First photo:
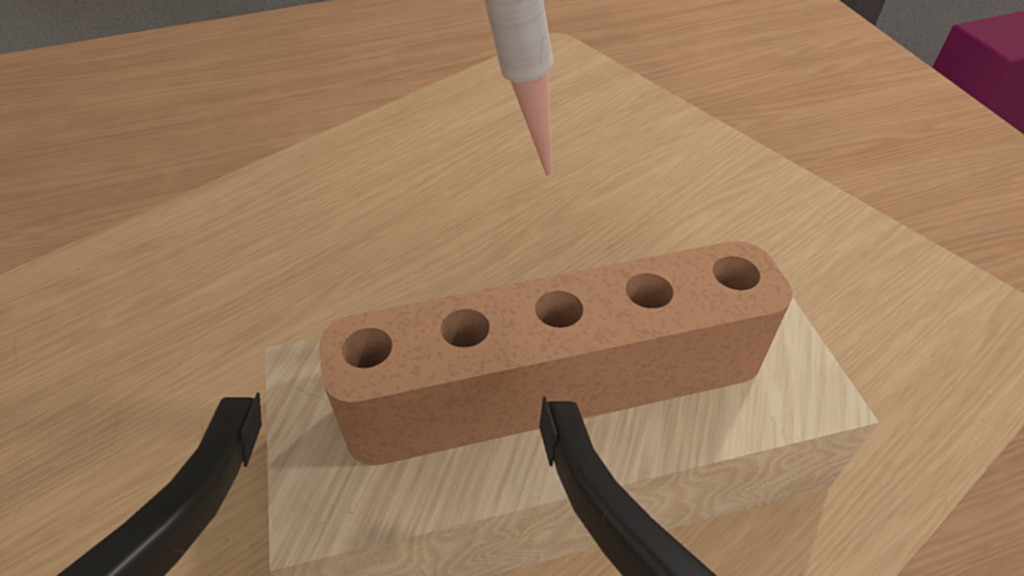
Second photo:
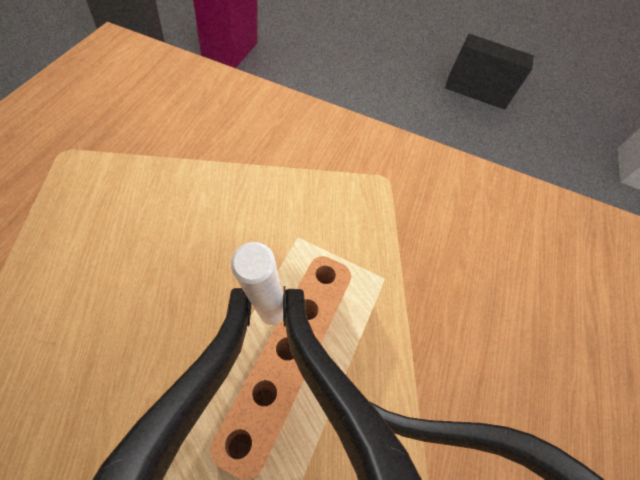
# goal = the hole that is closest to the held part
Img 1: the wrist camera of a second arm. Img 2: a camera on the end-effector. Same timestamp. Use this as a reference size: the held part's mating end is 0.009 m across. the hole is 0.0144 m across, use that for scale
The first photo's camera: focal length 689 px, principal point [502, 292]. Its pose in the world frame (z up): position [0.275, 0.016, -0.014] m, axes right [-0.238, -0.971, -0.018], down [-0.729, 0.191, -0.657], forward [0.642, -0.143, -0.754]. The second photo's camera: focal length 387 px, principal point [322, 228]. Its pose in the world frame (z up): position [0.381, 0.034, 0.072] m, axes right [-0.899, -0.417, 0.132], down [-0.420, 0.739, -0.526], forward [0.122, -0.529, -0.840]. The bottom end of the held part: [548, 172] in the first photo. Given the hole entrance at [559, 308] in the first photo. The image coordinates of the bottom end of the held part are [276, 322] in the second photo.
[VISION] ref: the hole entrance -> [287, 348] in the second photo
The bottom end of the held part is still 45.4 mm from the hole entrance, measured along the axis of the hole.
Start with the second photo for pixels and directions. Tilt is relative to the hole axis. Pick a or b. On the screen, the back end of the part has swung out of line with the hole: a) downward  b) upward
a

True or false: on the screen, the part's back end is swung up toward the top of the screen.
False

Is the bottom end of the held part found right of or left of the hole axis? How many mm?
Left, 8.3 mm

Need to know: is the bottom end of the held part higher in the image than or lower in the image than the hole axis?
Higher

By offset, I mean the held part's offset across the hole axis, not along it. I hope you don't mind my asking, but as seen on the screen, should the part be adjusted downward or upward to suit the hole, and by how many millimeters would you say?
Downward, 1.2 mm

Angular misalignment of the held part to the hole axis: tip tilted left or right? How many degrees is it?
Right, 5 degrees

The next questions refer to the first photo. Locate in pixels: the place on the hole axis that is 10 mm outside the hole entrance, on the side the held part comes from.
[560, 286]

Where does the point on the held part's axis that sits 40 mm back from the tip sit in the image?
[519, 31]

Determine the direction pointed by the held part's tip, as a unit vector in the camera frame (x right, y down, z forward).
[0.20, 0.61, 0.77]

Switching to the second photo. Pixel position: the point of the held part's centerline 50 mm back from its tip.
[269, 303]

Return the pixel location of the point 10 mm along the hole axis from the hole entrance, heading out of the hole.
[288, 344]

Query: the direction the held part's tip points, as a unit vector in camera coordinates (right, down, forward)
[-0.05, 0.38, 0.93]

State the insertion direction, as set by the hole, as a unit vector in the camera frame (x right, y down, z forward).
[-0.13, 0.53, 0.84]

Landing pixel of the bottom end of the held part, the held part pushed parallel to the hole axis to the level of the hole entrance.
[274, 346]

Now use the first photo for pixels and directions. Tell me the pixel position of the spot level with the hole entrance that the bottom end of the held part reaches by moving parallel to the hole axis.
[543, 290]
